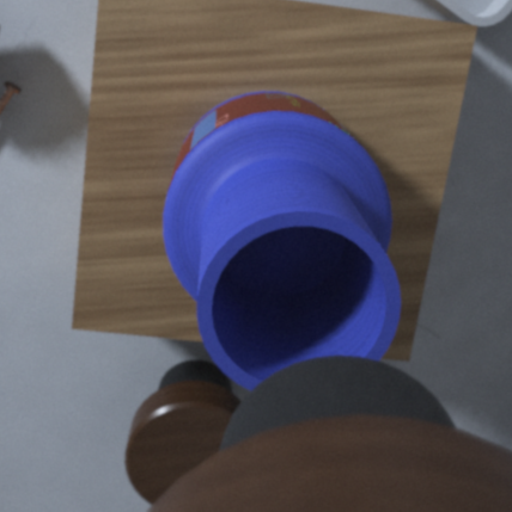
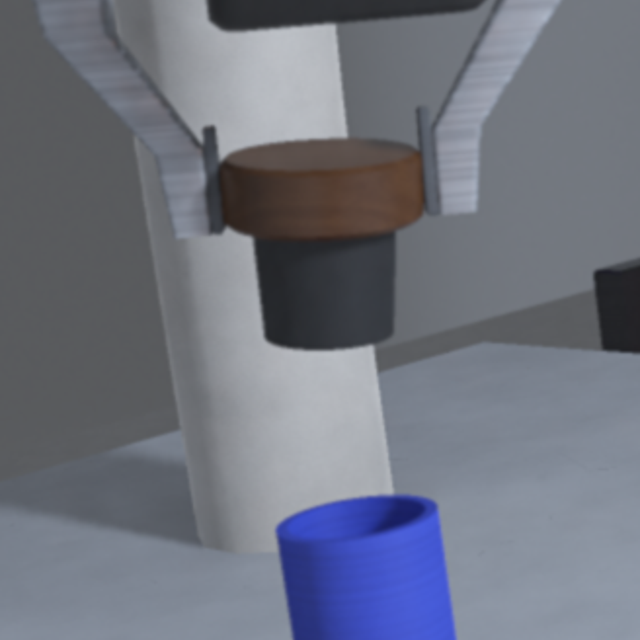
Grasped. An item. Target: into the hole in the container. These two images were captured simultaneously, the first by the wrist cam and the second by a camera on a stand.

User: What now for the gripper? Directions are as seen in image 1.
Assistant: Tilt the item's back end 4° right and 6° away from the camera, pivoting on its leading end. Then slide it straight in.
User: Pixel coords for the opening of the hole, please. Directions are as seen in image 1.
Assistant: (299, 308)
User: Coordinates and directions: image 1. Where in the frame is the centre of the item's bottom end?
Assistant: (340, 470)
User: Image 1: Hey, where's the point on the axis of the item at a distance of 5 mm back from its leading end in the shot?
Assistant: (344, 503)
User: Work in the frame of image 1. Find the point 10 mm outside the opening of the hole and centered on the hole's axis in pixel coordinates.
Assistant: (307, 341)
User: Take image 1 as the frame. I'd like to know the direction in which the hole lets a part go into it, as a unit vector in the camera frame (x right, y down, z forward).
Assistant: [-0.05, -0.22, 0.97]
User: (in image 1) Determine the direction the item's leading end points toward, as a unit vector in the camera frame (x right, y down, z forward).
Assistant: [0.05, -0.13, 0.99]
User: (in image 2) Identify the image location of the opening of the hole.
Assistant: (356, 517)
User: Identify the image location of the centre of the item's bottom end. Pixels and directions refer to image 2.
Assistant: (329, 333)
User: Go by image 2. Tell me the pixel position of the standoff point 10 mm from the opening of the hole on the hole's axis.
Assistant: (349, 466)
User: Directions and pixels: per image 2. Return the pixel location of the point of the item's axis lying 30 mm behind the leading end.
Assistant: (321, 174)
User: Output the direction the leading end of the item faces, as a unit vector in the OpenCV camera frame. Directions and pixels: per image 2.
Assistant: [0.04, 0.96, 0.28]
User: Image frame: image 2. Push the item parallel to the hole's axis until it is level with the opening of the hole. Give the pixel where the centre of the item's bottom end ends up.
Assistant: (356, 517)
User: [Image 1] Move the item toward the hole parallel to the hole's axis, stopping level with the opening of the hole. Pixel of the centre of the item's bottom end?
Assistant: (299, 309)
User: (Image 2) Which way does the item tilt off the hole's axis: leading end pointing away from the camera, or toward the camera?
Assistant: Away
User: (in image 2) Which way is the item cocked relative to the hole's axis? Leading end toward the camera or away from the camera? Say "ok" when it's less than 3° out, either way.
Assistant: Away
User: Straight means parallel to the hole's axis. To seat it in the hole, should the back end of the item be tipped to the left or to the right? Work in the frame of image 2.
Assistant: left
